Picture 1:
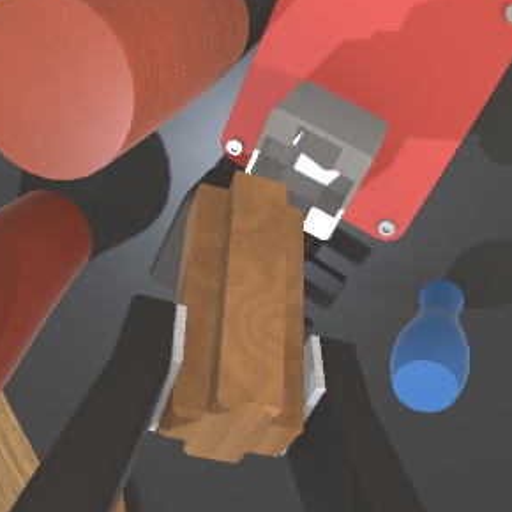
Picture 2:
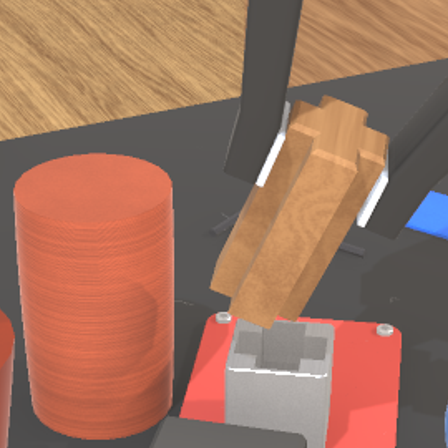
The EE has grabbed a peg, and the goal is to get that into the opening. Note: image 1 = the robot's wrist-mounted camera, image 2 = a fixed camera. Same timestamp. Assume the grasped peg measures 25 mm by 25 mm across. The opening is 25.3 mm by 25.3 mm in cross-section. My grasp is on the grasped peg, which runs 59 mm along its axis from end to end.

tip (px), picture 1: [245, 209]
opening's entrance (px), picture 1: [301, 176]
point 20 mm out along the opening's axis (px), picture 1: [278, 209]
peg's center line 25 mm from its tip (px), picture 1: [239, 291]
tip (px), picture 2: [254, 294]
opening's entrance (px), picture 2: [281, 345]
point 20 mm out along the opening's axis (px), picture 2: [283, 283]
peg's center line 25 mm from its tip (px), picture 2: [288, 229]
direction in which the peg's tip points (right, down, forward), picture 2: [-0.30, 0.64, 0.71]
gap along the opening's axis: 19 mm
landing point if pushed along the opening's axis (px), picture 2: [253, 352]
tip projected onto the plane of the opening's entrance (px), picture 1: [268, 179]

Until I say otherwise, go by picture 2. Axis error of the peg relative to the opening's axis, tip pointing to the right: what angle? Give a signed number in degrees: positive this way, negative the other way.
-20

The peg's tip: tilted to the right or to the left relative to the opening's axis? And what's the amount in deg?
20° left

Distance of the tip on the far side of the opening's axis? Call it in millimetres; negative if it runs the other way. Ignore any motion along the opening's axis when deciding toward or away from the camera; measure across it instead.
-4

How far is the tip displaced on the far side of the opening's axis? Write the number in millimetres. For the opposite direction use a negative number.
-4

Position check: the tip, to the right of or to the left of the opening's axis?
left

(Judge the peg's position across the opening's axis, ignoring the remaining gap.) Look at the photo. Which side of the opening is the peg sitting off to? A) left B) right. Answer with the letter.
A

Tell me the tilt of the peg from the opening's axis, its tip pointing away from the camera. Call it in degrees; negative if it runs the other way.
14

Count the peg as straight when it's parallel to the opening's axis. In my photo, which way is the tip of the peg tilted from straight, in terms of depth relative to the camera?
Away from the camera

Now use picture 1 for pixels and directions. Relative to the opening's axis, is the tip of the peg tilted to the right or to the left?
left

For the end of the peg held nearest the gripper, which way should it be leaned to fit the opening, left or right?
left

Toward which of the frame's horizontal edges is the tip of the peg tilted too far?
Toward the top edge

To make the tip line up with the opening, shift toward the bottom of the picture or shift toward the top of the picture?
up
